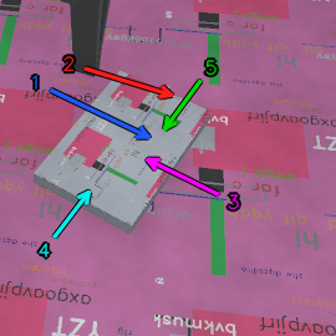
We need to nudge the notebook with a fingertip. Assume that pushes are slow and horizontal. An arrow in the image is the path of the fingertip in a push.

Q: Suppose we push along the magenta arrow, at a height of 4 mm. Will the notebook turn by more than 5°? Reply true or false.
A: false
